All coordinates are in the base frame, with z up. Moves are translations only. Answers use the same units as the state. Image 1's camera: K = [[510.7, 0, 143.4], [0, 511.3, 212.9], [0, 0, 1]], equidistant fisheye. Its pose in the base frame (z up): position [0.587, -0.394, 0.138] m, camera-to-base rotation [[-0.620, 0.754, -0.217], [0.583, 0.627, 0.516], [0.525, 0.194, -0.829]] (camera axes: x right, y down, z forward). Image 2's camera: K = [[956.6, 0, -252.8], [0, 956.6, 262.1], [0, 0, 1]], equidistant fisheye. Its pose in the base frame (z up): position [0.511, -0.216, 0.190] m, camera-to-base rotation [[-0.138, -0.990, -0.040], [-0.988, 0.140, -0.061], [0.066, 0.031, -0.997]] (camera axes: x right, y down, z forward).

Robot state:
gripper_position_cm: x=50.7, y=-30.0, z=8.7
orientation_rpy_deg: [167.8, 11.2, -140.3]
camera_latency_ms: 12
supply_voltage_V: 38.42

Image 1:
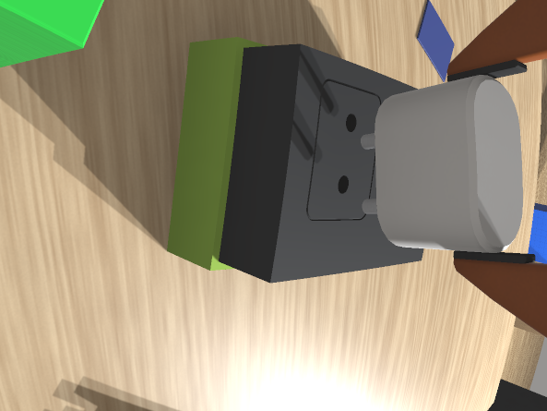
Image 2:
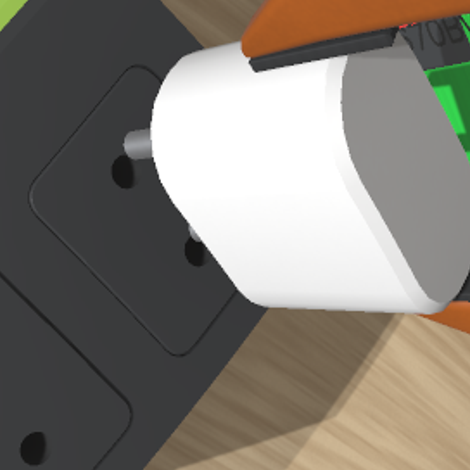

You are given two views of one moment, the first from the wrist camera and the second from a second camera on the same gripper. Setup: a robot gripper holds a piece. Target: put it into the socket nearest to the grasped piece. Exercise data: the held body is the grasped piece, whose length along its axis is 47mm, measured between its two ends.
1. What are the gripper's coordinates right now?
x=50.7, y=-30.0, z=8.7
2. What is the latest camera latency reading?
12 ms
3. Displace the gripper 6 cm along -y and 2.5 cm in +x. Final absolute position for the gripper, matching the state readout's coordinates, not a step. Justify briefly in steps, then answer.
Now at x=50.7, y=-30.0, z=8.7
Move by x=2.5, y=-6.0, z=0.0
x: 50.7 + 2.5 = 53.2
y: -30.0 - 6.0 = -36.0
z: 8.7 + 0.0 = 8.7
So: x=53.2, y=-36.0, z=8.7
